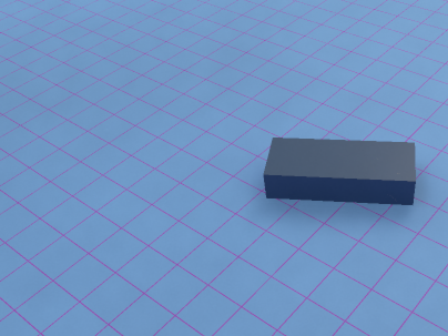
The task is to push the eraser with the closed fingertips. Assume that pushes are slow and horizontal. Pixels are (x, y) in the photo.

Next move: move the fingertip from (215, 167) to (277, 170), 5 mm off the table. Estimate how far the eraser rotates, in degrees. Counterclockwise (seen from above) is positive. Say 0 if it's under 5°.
0
